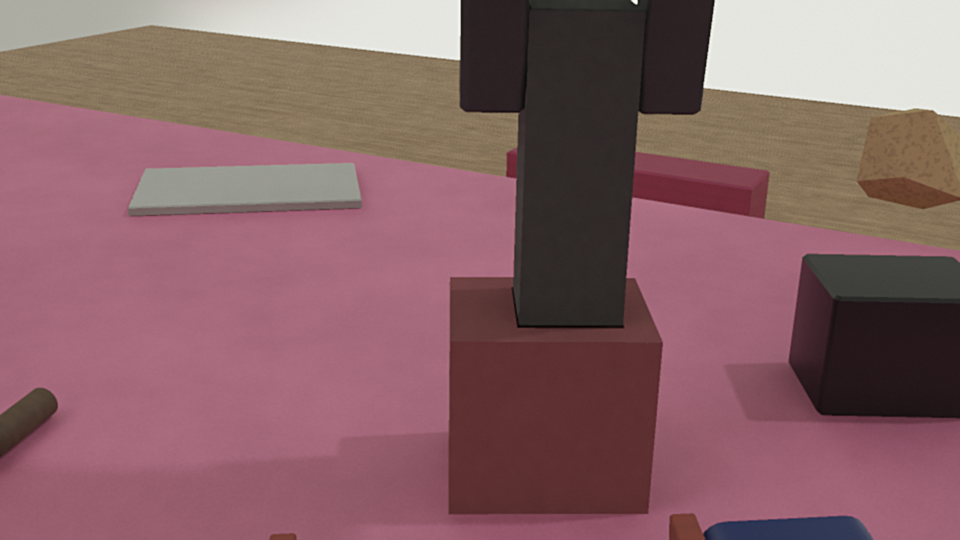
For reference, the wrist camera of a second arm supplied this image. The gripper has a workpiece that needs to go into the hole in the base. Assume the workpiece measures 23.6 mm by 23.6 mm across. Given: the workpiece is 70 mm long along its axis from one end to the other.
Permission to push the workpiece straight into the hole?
Yes. It's lined up and straight, so push it straight in.
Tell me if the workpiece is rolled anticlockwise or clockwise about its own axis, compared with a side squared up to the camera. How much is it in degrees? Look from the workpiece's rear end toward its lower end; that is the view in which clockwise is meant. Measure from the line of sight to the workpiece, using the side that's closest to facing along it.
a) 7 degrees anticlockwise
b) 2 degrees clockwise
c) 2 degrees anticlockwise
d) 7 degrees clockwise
a
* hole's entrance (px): (565, 307)
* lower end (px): (565, 306)
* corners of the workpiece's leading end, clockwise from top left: (515, 287), (606, 288), (620, 326), (520, 325)
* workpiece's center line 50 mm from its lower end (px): (576, 96)
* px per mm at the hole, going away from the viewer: 1.7
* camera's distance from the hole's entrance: 25.6 cm
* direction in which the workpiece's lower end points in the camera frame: [-0.02, 0.93, 0.36]
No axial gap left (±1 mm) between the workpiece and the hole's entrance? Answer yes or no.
yes
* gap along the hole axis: 0.2 mm
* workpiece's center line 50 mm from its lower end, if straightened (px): (576, 96)
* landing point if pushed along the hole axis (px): (565, 306)
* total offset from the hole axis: 0.0 mm
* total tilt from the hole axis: 0 degrees
